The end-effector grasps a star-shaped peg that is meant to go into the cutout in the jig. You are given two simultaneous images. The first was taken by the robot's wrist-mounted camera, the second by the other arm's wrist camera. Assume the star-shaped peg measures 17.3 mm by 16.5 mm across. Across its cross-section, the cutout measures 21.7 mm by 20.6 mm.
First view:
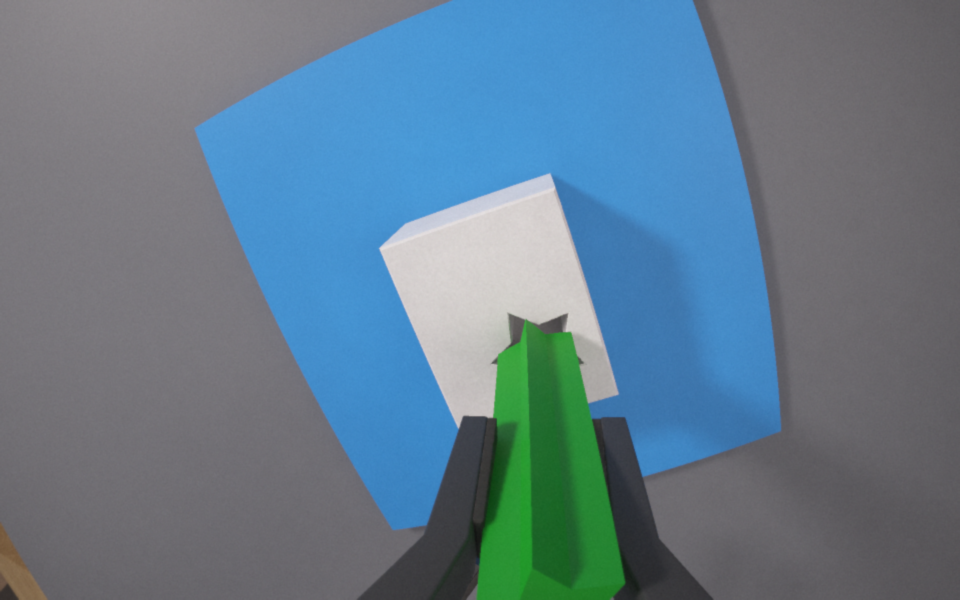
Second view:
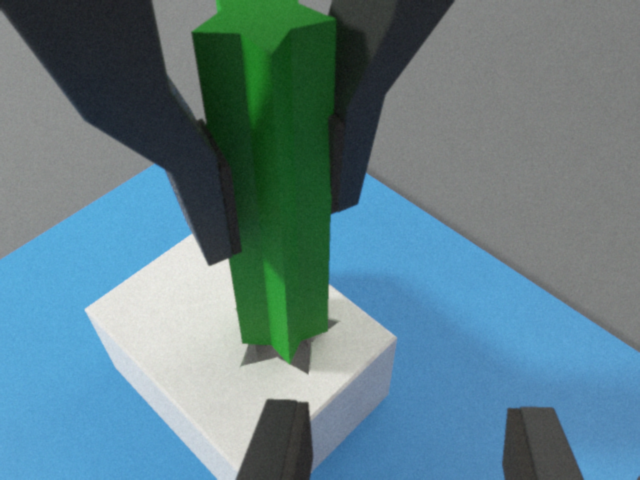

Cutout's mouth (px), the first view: (538, 350)
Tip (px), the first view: (538, 353)
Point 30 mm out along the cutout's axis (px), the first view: (539, 424)
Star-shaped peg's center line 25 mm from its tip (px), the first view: (542, 412)
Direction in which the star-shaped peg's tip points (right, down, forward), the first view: [0.07, -0.32, 0.94]
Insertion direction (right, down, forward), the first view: [0.10, -0.33, 0.94]
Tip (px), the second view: (283, 326)
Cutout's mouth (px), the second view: (283, 329)
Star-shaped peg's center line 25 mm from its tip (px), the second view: (278, 247)
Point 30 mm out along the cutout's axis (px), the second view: (274, 236)
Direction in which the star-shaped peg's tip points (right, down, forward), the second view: [0.00, 0.65, 0.76]
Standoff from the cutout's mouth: 1.4 mm
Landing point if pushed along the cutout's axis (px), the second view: (283, 329)
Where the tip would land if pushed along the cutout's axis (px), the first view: (538, 350)
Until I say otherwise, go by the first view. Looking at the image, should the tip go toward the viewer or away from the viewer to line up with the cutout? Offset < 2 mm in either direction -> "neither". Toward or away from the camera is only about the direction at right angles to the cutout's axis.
neither
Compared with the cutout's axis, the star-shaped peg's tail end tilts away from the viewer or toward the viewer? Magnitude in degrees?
Toward, 1°
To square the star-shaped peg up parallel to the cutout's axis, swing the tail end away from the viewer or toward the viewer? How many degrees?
Away, 1°
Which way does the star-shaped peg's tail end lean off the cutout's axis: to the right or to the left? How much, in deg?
Right, 1°
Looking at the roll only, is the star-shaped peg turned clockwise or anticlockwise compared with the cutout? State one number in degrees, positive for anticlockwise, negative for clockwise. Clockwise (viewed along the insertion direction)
-18
